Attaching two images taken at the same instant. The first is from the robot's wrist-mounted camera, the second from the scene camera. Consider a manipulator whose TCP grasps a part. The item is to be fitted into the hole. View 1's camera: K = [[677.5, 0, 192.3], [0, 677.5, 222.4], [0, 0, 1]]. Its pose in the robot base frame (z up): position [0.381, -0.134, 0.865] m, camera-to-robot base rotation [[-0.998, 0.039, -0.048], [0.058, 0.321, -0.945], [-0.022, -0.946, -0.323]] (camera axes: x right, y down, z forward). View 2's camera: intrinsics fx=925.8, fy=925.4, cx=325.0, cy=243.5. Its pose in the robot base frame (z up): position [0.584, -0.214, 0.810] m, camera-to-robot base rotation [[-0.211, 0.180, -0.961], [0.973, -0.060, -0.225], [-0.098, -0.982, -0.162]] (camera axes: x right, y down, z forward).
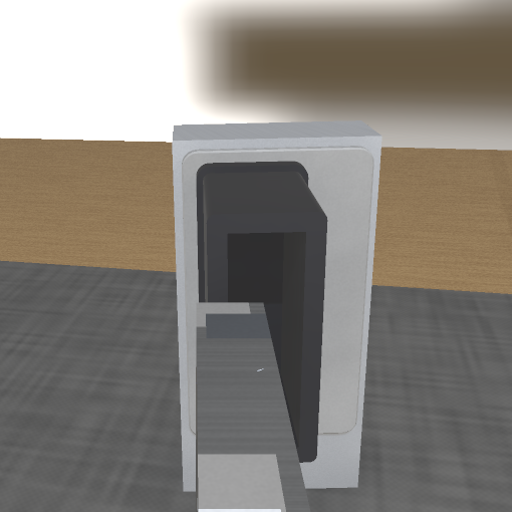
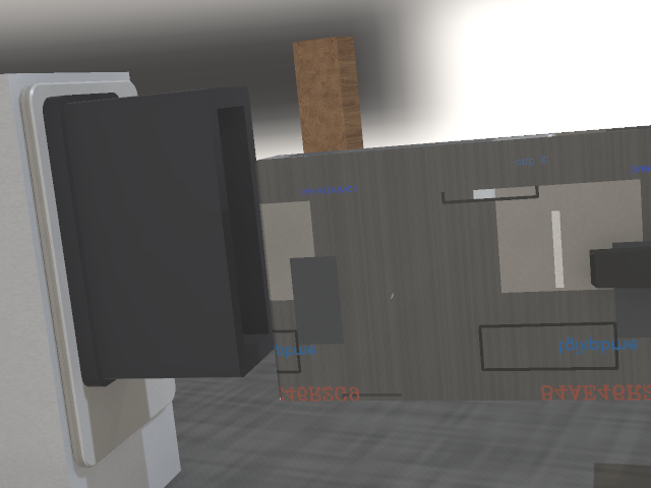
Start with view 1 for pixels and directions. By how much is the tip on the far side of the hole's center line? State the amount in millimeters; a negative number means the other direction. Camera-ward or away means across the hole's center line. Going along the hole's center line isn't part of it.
9.6

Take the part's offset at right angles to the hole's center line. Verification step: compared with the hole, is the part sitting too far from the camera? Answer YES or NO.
YES

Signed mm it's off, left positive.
12.0 mm

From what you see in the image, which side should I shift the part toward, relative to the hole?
The right

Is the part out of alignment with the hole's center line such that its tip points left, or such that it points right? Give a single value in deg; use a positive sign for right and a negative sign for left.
0

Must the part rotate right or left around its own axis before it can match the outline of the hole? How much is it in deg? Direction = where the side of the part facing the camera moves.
left, 1 degree
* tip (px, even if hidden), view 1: (227, 409)
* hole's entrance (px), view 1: (265, 346)
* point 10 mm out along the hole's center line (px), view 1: (269, 366)
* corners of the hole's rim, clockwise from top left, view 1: (227, 233), (306, 231), (298, 447), (228, 448)
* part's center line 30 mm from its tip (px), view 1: (234, 493)
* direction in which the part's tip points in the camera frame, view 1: [0.00, -0.32, 0.95]
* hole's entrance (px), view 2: (244, 227)
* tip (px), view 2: (276, 276)
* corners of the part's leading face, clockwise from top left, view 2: (255, 161), (274, 157), (296, 381), (279, 398)
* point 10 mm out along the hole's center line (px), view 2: (280, 225)
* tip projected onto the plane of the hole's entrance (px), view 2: (235, 278)
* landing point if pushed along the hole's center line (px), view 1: (225, 384)

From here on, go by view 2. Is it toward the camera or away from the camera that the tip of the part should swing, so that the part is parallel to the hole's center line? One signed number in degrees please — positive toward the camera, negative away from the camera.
0
